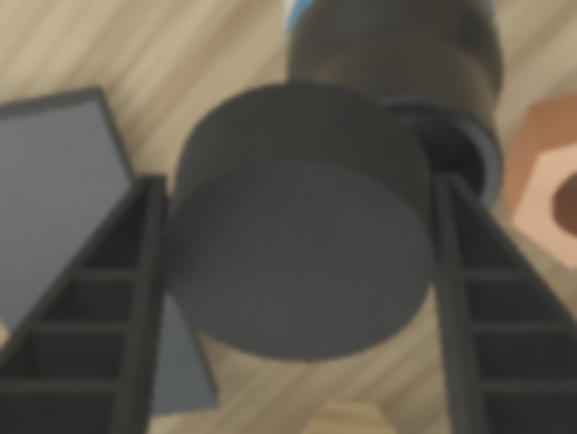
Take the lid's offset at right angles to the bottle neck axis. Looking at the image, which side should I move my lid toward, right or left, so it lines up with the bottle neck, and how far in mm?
Right, 12.1 mm

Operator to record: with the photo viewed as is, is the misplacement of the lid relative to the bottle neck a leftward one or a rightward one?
Leftward

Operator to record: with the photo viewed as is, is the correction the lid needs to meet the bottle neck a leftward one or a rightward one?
Rightward

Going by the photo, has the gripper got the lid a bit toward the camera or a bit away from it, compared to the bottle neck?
A bit toward the camera, 1.9 mm.

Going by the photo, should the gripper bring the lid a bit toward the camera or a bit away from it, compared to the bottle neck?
A bit away from the camera, 1.9 mm.

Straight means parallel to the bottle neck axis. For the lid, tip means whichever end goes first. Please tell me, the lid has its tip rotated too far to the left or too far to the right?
Too far to the right.

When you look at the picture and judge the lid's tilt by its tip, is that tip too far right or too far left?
The tip is too far right.
